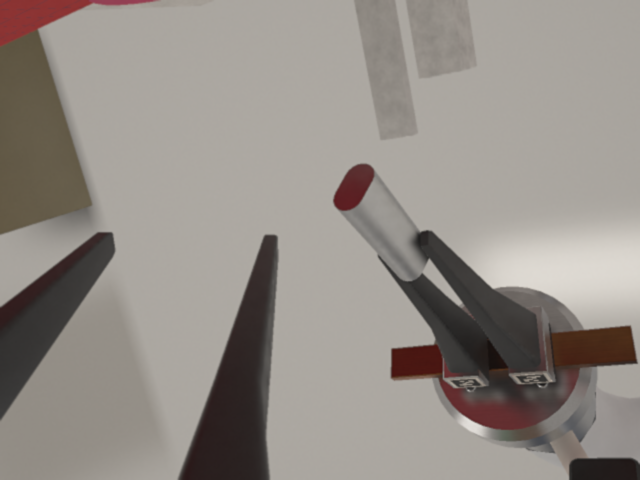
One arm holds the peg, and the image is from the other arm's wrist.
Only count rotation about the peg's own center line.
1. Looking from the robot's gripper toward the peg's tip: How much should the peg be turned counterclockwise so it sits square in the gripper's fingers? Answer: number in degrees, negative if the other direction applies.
-28
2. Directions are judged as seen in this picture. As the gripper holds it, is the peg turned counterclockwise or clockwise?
clockwise
